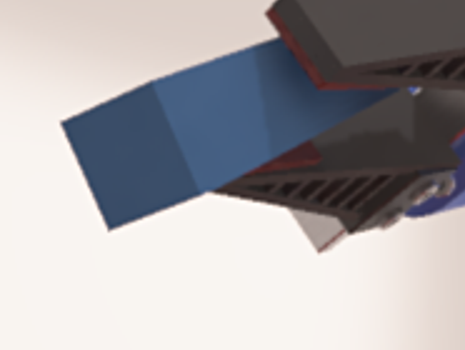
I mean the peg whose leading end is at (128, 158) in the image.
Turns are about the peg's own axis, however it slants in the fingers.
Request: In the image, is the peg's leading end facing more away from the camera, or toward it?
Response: Toward
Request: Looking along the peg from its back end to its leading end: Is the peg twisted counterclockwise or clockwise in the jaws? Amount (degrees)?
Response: Counterclockwise, 18 degrees
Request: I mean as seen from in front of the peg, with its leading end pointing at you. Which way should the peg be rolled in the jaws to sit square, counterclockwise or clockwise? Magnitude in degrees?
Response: Counterclockwise, 18 degrees
